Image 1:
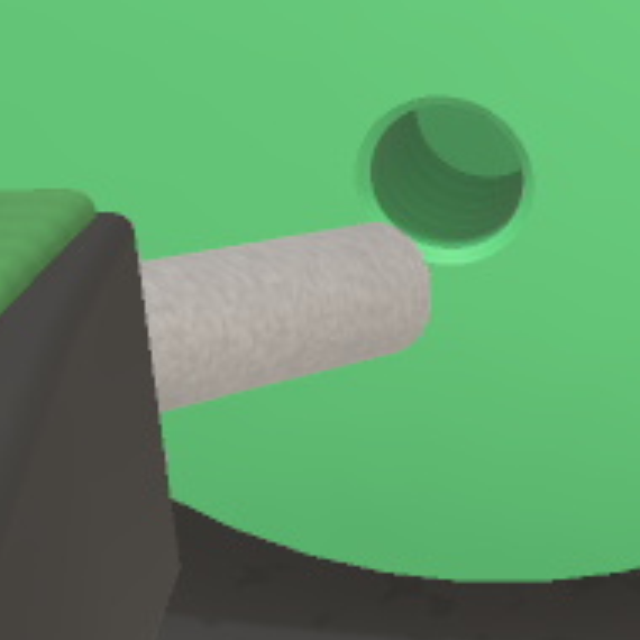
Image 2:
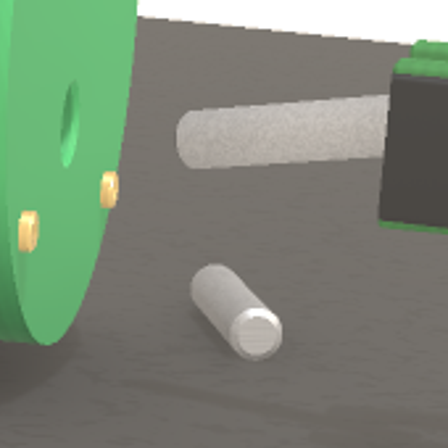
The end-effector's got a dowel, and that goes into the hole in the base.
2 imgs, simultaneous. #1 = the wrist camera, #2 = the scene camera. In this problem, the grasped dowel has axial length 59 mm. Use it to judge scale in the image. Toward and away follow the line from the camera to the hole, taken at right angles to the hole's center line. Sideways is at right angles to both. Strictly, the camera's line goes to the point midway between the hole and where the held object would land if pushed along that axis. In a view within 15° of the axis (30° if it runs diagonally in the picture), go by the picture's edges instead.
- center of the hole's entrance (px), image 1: (444, 181)
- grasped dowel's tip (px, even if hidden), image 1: (390, 285)
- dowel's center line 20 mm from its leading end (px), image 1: (191, 328)
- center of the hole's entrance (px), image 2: (70, 123)
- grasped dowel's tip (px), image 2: (188, 140)
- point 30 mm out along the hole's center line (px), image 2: (245, 138)
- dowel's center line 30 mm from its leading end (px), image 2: (335, 129)
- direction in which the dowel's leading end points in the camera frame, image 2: [-0.73, -0.02, 0.69]
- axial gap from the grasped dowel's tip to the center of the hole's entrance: 20.4 mm
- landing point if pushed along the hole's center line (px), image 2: (69, 130)
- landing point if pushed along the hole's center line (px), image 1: (442, 193)

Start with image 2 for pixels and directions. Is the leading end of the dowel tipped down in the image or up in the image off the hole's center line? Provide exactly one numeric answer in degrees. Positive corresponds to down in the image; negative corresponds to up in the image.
+7

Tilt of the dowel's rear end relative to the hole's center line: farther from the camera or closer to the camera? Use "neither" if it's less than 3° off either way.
closer

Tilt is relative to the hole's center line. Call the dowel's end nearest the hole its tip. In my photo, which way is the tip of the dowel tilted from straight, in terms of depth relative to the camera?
Away from the camera

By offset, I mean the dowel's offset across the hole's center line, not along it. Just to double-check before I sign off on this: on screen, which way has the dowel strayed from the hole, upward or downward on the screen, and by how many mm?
Downward, 1.1 mm

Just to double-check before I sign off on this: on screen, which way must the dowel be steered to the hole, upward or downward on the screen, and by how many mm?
Upward, 1.1 mm
